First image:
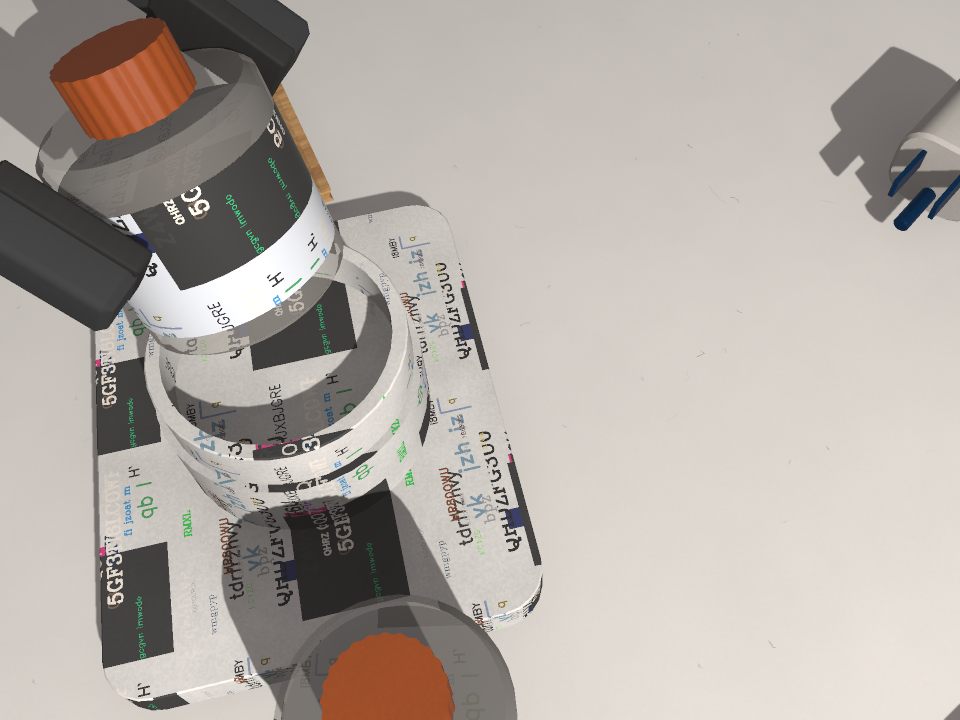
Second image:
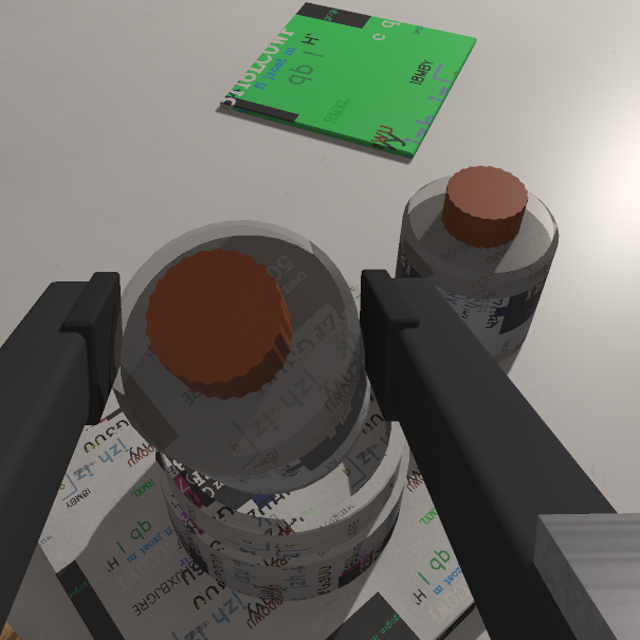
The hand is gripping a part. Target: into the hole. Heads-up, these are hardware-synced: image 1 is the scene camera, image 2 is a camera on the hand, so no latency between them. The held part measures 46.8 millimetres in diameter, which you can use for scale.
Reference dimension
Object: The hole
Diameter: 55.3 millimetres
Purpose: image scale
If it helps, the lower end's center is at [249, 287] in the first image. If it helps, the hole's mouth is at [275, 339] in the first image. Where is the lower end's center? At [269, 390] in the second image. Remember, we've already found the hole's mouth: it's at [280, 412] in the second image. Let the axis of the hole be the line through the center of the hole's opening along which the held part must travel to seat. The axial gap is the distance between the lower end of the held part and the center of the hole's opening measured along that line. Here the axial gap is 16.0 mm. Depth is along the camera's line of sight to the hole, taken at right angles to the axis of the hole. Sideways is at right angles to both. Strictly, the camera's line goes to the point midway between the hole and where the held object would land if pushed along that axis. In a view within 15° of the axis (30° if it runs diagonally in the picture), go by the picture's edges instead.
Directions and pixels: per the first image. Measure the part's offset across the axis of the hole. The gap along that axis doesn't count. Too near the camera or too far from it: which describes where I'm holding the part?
Too far from it.
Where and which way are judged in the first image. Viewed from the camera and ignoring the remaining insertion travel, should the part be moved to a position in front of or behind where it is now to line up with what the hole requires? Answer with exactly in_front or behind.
in_front
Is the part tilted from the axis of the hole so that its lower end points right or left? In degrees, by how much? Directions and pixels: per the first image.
right, 6°
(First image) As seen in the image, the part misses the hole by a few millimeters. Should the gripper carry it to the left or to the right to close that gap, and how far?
To the right, 0.8 mm
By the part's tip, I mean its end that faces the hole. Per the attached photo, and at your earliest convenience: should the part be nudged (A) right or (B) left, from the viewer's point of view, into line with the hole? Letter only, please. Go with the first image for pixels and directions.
A
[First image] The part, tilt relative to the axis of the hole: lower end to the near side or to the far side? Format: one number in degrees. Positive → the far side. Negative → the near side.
-21
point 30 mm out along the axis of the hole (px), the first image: [242, 262]
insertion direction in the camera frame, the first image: [0.05, 0.52, 0.85]
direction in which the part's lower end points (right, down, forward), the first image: [0.30, 0.70, 0.64]
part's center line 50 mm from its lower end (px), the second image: [224, 329]
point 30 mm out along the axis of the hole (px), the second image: [277, 341]
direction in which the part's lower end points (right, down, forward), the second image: [0.18, 0.39, 0.90]
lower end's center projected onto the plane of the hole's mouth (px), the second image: [271, 425]
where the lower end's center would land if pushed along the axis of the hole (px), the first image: [266, 327]
